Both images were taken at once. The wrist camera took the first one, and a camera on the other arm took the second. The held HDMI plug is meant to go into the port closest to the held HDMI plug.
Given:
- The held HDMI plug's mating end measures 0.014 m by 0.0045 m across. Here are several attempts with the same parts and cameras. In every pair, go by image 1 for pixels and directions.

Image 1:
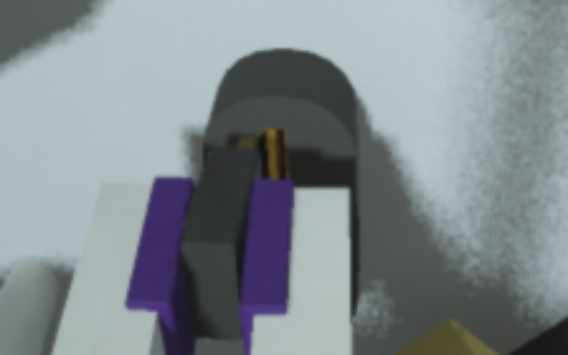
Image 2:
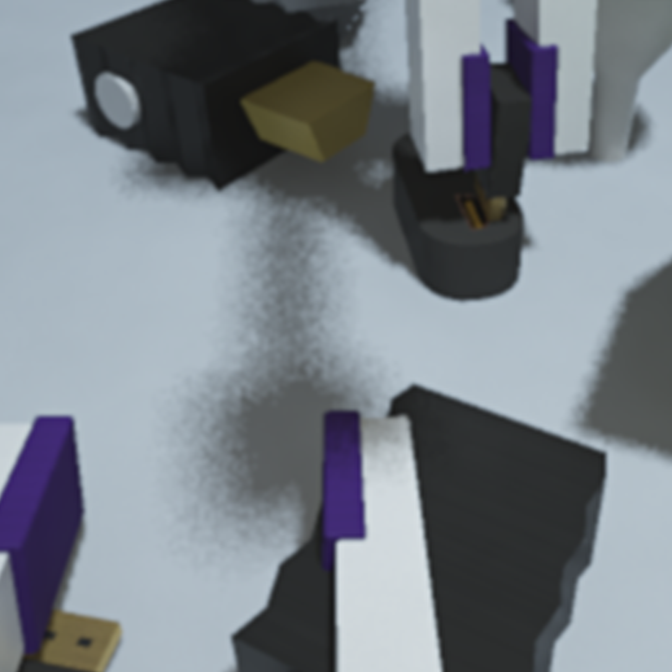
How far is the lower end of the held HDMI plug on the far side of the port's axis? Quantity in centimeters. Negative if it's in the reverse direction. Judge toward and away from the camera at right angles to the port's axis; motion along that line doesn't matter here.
0.23
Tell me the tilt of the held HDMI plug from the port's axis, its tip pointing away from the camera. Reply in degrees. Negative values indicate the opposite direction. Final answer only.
4
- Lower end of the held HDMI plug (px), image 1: x=245, y=171
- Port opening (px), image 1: x=272, y=163
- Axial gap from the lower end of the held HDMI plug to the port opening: 0.07 cm

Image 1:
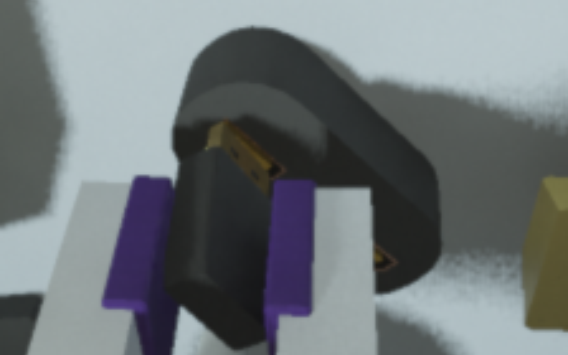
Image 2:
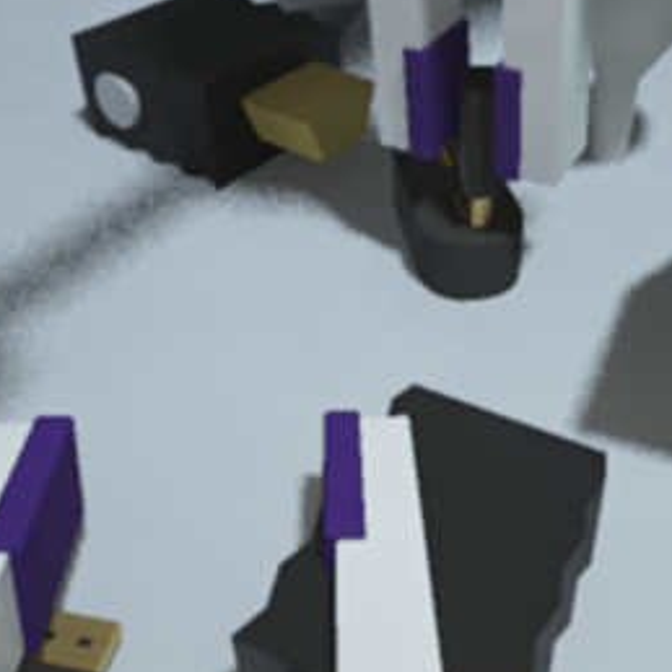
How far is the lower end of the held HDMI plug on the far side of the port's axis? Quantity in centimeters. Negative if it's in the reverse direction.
0.00
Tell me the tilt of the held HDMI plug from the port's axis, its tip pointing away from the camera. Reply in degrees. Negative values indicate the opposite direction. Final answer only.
-3
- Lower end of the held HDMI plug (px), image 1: x=236, y=152
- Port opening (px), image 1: x=246, y=152
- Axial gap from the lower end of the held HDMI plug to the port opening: 0.06 cm

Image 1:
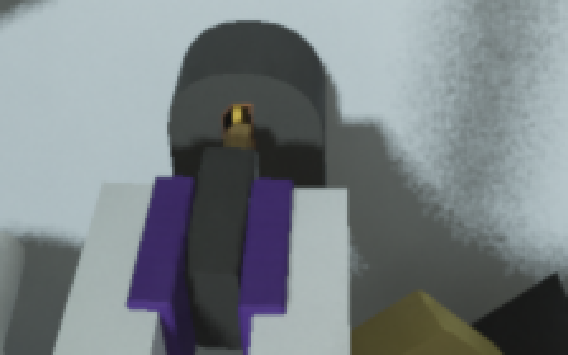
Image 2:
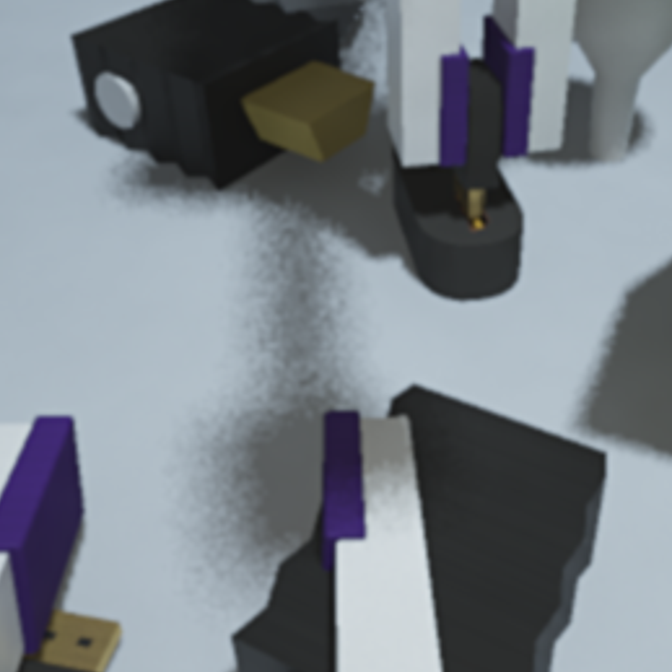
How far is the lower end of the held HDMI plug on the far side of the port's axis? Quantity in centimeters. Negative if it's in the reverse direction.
0.25
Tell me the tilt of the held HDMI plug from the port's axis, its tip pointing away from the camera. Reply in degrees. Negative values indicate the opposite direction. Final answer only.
-4
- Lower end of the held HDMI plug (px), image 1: x=240, y=153
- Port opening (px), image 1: x=238, y=139
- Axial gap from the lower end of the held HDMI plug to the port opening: 0.06 cm

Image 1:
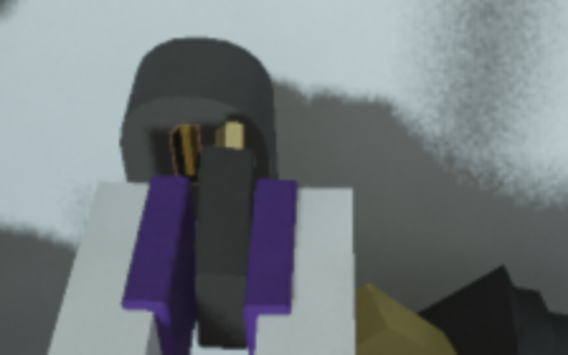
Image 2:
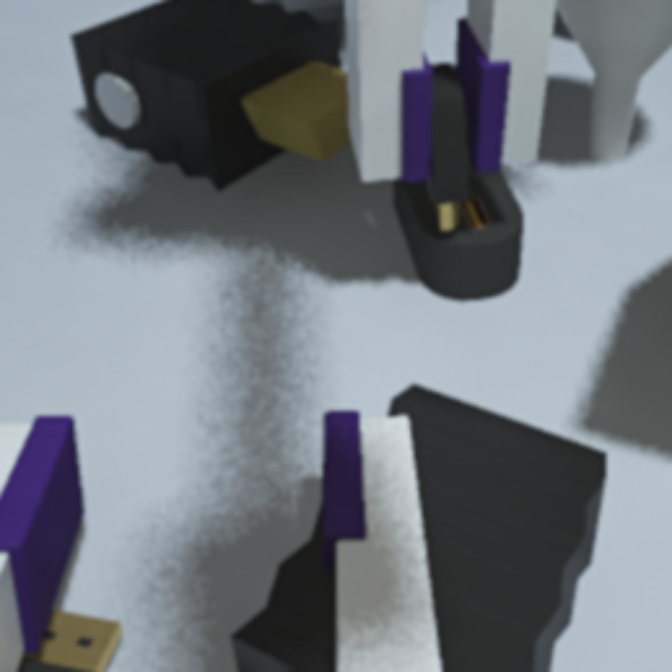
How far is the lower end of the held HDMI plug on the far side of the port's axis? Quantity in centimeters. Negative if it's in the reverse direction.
-0.64
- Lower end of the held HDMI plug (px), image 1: x=228, y=152
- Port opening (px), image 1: x=187, y=155
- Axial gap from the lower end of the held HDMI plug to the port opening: 0.42 cm

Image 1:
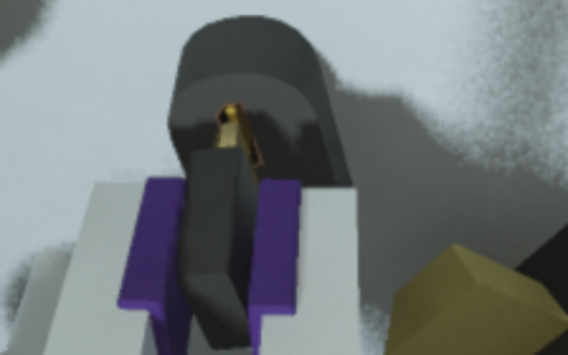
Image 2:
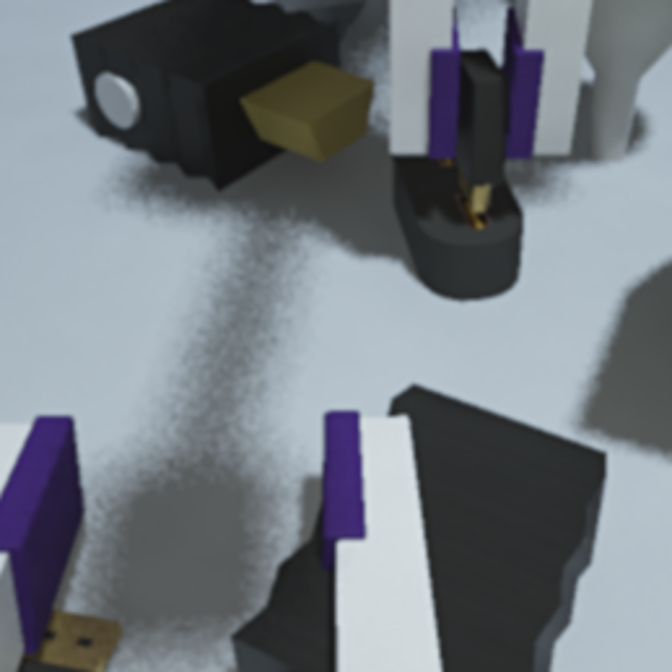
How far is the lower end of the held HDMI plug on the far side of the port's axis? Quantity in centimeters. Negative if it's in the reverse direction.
-0.01
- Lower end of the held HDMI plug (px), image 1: x=236, y=153
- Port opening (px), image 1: x=238, y=135
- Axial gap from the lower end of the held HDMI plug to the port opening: 0.47 cm
